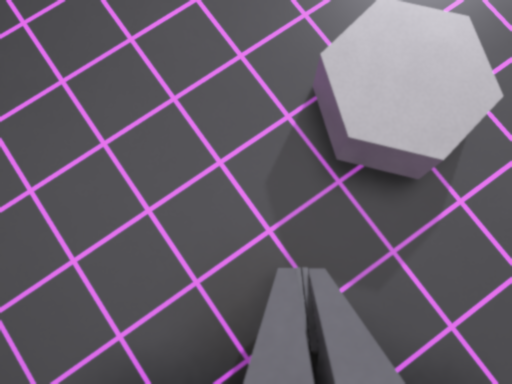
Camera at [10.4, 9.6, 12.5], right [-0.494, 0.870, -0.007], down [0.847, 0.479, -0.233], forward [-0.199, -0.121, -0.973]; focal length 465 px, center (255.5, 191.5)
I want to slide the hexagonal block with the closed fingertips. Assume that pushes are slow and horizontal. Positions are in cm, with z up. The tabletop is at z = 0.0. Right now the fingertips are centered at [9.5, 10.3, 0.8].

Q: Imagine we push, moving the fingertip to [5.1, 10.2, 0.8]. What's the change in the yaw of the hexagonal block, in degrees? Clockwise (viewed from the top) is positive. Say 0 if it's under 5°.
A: 0

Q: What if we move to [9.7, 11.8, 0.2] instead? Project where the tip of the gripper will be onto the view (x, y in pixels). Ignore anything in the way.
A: [345, 323]
